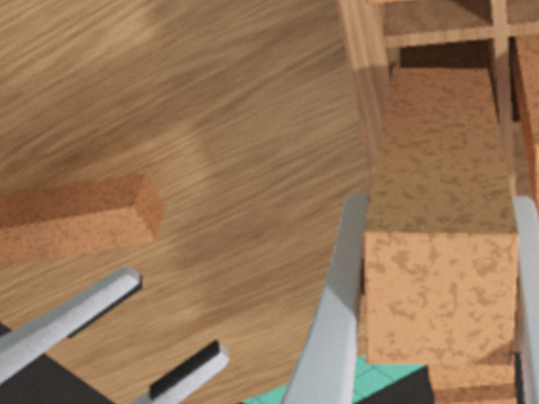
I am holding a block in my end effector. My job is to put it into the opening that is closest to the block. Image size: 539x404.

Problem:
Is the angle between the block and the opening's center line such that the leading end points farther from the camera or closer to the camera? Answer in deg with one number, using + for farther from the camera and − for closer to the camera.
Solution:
18.6
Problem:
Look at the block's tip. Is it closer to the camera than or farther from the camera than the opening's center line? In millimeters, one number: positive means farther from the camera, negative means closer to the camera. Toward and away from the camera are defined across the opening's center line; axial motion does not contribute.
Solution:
-0.5
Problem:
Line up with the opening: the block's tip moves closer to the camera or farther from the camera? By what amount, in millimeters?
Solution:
farther, 0.5 mm
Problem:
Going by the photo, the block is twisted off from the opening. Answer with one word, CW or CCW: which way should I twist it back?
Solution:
CCW
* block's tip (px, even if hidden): x=439, y=112
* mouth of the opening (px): x=444, y=87
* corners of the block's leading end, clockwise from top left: x=394, y=69, x=485, y=70, x=482, y=154, x=394, y=153
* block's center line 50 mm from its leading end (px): x=439, y=202
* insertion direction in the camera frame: [-0.04, -0.63, 0.77]
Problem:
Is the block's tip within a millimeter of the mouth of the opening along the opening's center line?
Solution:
no
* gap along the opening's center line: 10.8 mm
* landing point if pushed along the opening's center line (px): x=438, y=85
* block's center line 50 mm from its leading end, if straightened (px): x=446, y=274
